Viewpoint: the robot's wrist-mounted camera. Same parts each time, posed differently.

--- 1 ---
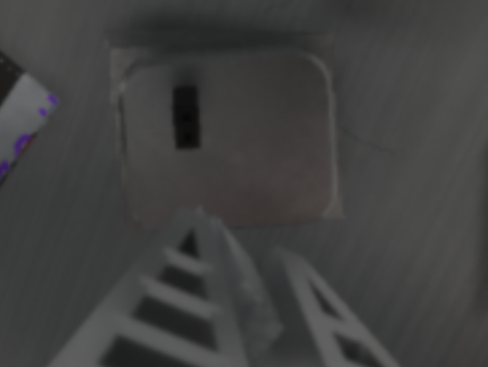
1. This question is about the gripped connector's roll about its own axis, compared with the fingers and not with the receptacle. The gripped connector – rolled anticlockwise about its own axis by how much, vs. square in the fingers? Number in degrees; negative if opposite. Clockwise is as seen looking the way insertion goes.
-29
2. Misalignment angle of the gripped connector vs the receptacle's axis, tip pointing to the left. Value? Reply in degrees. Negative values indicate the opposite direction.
+9
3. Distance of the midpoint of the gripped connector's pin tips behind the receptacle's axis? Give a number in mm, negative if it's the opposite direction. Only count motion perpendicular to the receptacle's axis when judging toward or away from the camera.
+2.0
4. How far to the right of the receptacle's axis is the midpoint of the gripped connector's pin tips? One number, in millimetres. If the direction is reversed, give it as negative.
+2.7
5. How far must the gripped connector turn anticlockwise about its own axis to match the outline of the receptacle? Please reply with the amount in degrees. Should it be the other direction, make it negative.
-32
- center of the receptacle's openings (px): (186, 128)

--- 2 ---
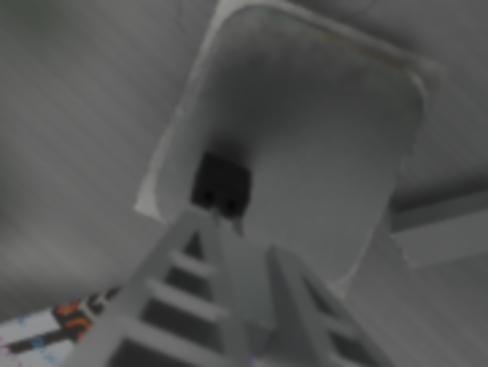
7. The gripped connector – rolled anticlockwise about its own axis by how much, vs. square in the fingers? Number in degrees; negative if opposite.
0
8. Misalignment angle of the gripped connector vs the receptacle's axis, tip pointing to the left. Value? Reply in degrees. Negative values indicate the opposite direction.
+5
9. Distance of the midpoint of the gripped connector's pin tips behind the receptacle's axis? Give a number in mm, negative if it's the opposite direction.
+0.5
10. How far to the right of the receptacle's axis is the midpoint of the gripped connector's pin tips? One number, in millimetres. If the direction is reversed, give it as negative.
+1.0
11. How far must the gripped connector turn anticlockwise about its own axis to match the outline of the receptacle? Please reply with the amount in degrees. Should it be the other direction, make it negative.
+2
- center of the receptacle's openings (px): (219, 201)

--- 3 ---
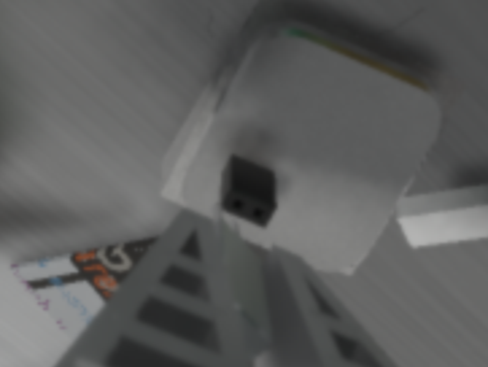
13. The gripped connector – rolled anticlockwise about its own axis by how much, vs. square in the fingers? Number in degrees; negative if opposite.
-25
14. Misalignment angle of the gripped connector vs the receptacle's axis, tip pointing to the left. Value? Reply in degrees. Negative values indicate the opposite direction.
+4
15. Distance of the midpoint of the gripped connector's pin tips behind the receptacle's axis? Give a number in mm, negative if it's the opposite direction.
-6.6
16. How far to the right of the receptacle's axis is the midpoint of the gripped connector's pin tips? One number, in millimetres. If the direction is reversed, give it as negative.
-3.4
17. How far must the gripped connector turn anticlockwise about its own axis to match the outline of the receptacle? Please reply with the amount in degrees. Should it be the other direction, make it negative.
+25
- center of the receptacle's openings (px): (248, 209)

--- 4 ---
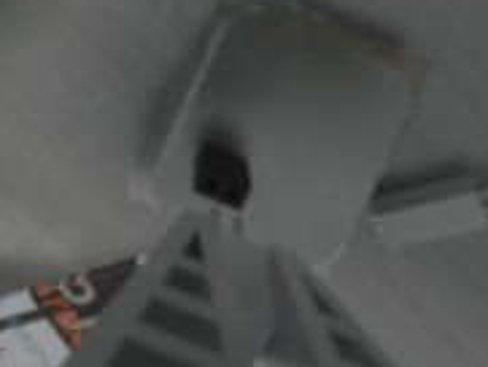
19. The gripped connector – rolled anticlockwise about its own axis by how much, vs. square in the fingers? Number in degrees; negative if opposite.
0
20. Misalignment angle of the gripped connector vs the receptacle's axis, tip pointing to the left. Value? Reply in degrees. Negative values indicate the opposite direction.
0
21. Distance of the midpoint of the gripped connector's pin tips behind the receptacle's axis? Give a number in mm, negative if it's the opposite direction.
0.0
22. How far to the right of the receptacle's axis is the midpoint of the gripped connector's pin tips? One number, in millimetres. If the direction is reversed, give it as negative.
0.0
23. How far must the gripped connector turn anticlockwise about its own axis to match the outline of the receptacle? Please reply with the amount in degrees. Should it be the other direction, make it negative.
0
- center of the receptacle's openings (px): (222, 190)

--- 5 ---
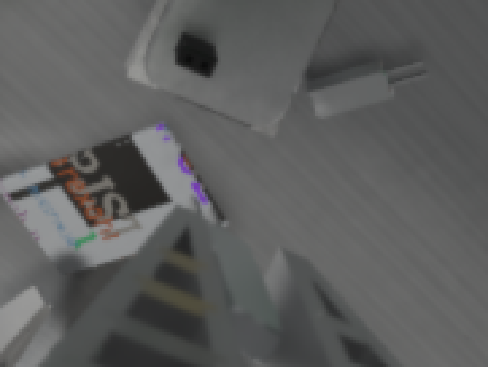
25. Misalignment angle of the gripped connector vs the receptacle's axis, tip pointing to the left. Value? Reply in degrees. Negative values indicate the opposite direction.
+8
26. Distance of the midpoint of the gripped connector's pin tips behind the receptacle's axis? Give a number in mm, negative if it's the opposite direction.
-0.9
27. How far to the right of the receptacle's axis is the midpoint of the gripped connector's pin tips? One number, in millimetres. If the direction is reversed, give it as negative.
-2.3
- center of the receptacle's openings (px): (197, 62)

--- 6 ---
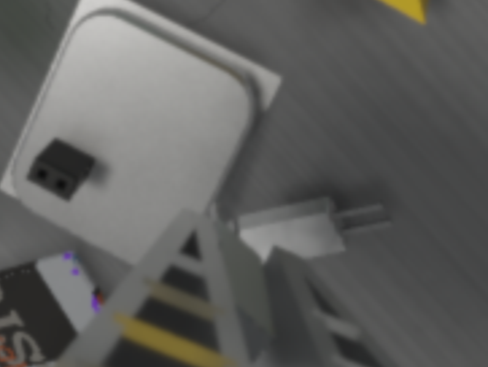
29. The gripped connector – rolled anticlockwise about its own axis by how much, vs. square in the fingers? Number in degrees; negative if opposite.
-20
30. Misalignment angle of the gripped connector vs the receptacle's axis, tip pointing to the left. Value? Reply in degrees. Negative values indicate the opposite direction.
+11
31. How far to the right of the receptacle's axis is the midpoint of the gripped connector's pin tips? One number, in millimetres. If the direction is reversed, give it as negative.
+29.7
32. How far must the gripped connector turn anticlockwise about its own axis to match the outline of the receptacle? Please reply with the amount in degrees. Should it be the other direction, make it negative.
+19
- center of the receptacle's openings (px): (51, 179)

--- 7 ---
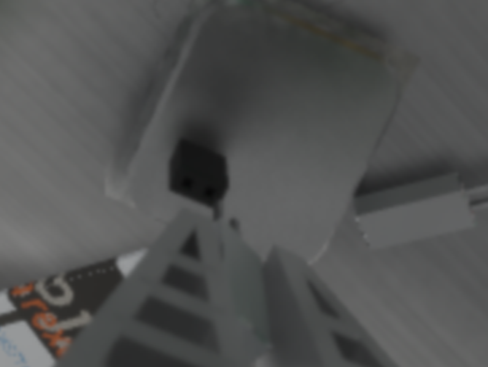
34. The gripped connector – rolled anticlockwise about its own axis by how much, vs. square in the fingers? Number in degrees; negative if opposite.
-25
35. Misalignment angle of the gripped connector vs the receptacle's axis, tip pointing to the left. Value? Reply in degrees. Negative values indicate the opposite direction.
-1
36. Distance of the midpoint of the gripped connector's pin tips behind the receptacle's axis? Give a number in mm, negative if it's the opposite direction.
+2.1
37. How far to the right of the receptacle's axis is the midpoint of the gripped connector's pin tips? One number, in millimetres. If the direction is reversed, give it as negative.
+3.7
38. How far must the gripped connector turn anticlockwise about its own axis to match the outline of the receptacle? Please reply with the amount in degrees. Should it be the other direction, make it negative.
+25
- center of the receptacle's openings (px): (198, 188)

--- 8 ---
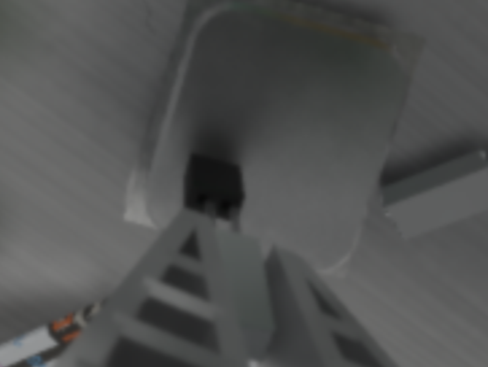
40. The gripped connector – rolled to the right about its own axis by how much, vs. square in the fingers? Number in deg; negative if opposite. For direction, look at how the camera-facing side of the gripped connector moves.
-10
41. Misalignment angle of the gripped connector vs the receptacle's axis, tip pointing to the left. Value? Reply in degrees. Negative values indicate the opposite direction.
+1
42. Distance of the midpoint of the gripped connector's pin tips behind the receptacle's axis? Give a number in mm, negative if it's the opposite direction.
+0.6
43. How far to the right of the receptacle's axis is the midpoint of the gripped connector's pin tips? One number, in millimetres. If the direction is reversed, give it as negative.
+1.0
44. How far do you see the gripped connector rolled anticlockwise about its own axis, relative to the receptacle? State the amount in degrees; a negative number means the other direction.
+2
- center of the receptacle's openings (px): (214, 203)
